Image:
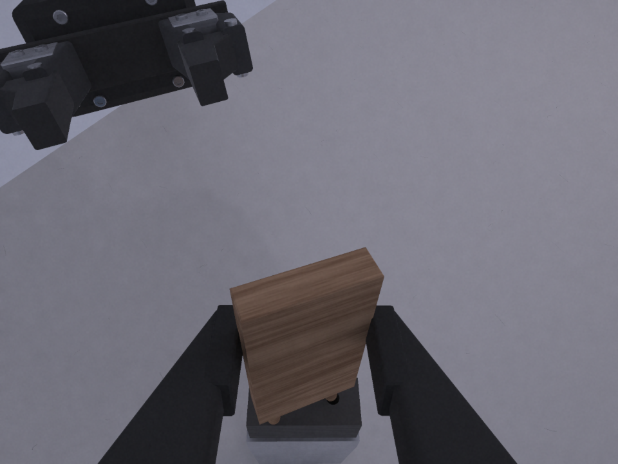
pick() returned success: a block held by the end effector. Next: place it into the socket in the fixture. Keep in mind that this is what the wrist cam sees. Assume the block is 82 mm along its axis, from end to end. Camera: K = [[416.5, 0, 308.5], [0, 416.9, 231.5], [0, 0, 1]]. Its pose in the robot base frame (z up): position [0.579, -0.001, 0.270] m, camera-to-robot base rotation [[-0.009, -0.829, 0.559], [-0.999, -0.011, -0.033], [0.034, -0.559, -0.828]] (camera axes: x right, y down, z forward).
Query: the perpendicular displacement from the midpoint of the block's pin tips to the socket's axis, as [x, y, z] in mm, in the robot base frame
[3.4, -0.2, -0.3]

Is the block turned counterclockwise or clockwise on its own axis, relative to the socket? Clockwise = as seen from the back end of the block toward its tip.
Counterclockwise

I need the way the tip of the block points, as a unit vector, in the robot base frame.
[-0.14, 0.00, -0.99]

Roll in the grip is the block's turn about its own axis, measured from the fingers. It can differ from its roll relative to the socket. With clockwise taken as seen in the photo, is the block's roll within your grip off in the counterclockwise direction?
Yes

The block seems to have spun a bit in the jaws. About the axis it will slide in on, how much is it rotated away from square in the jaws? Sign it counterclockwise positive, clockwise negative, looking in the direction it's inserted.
21°

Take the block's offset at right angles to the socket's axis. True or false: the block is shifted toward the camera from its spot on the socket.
True

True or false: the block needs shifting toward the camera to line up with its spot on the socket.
False

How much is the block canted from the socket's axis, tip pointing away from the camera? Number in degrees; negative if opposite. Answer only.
-3

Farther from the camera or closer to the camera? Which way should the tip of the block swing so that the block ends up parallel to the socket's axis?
Farther

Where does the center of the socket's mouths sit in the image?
(303, 398)

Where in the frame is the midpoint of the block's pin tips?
(302, 406)

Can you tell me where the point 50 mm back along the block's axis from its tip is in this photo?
(305, 345)

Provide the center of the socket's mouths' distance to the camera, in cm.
17.4 cm

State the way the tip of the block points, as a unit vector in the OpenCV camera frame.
[-0.03, 0.67, 0.74]

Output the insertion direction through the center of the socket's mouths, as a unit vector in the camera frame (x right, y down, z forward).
[-0.03, 0.63, 0.77]

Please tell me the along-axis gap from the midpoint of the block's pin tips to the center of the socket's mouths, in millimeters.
0.9 mm

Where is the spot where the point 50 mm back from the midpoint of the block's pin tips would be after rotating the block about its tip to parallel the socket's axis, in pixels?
(306, 352)

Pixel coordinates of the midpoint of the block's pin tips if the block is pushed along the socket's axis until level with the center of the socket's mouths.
(302, 407)
